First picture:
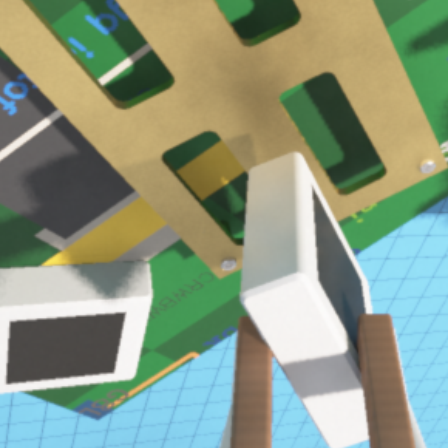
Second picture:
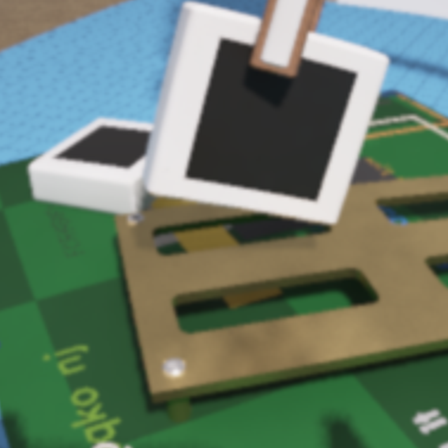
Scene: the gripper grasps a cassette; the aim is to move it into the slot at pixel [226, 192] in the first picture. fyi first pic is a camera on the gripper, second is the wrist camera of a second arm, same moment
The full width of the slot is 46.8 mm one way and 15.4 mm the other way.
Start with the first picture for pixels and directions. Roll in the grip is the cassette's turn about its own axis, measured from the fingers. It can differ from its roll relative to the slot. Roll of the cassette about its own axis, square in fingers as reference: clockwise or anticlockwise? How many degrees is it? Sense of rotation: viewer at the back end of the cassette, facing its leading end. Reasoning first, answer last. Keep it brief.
Across its leading end, its midline runs from (288, 236) to (332, 220)
Square in the fingers, that would run from (285, 229) to (334, 228)
So it's rolled about 23° anticlockwise
=> Anticlockwise, 23 deg
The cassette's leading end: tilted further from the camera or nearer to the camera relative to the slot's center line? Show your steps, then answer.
If it were straight, the cassette would be seen about 54° from end-on
It's seen about 39° from end-on
Its back end leans 54 - 39 = 15° nearer to the camera, so its leading end points further from the camera
=> Further
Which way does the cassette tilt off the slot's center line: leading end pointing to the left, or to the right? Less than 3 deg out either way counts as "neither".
Right
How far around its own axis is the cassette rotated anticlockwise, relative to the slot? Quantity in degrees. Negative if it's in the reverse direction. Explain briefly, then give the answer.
Across its leading end, its midline runs from (288, 236) to (332, 220)
Matched to the slot, that would run from (288, 237) to (332, 220)
So it's rolled about 1° clockwise
=> -1
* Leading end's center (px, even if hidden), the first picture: (310, 228)
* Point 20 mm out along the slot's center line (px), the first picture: (240, 256)
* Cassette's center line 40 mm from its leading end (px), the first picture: (317, 365)
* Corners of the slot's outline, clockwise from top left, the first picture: (156, 155), (212, 127), (286, 225), (238, 248)
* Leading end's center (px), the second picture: (239, 200)
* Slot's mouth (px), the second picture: (241, 229)
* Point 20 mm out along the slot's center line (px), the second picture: (240, 160)
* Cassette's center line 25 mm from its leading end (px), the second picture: (268, 96)
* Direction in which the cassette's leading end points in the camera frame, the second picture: [-0.27, 0.84, 0.46]
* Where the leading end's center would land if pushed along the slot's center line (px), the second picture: (240, 266)
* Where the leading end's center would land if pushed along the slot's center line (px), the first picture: (292, 173)
